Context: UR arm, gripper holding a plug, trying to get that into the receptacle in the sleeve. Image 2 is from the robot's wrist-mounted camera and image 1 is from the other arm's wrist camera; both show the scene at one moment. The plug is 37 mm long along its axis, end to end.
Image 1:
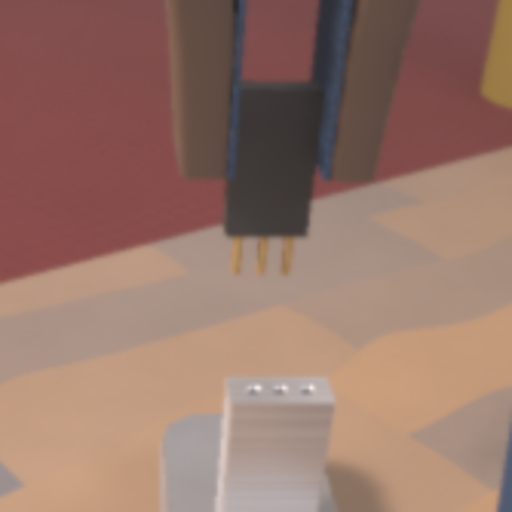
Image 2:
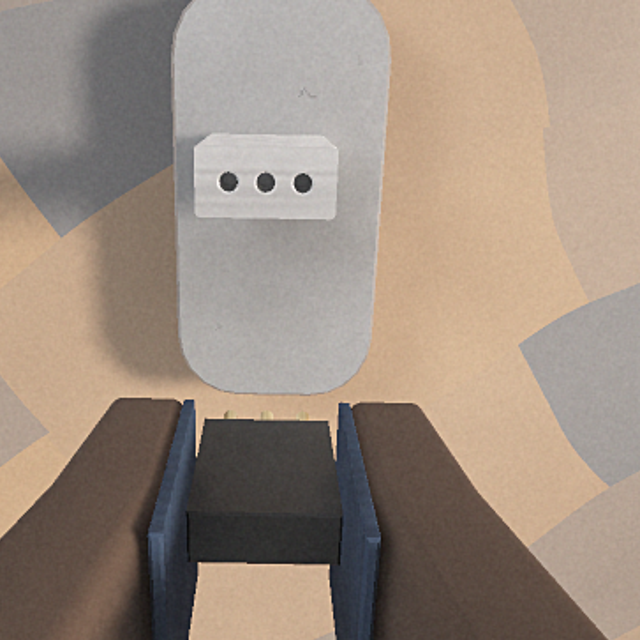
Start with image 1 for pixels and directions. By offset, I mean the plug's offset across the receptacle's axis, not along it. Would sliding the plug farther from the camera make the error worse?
Yes
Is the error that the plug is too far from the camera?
Yes
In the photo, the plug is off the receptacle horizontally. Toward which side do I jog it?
The right side
